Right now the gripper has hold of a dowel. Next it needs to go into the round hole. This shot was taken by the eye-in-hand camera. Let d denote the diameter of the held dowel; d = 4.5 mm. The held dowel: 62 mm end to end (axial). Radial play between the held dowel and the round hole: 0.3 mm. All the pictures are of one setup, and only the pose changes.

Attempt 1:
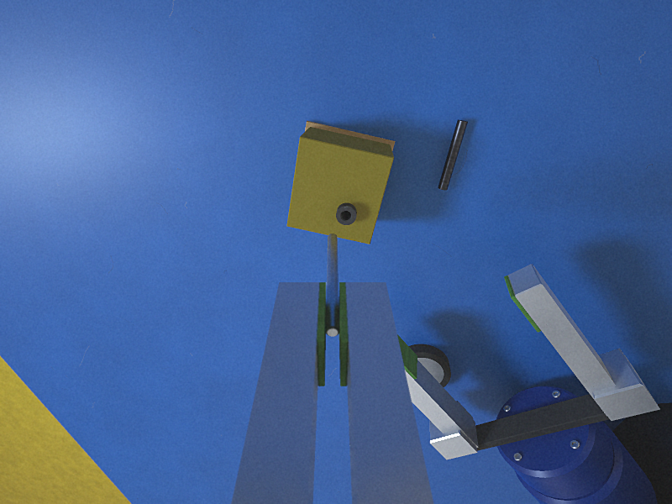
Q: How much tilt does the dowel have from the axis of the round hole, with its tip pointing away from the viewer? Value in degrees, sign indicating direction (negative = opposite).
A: -4
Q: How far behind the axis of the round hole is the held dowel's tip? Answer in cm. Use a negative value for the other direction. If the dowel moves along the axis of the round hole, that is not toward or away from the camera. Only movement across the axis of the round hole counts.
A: 0.2
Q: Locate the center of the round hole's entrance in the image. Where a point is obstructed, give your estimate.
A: (346, 215)
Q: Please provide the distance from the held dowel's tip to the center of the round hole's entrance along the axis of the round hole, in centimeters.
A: 2.4 cm

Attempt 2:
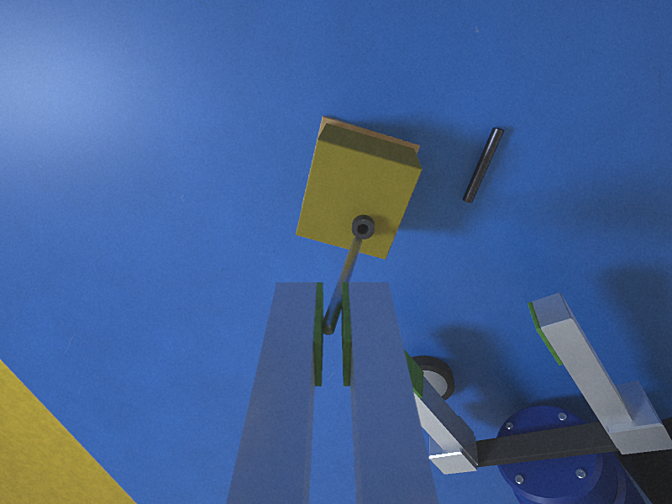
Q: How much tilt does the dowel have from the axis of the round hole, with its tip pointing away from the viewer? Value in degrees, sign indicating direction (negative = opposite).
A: 1
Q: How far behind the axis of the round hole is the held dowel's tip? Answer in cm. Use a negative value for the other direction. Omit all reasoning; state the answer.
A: 0.3
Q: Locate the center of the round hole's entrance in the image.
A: (363, 229)
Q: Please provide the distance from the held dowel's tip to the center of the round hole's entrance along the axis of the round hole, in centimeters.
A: 0.5 cm

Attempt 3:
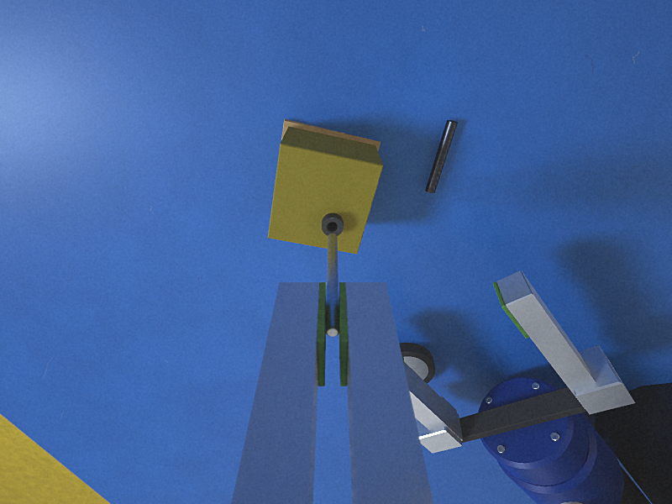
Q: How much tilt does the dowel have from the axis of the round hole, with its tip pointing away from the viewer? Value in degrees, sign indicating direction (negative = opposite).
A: 0
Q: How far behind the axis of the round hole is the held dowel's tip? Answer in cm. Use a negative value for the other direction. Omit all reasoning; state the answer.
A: 0.0
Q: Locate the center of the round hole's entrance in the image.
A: (332, 227)
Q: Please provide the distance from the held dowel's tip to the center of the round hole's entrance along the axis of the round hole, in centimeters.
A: 1.0 cm
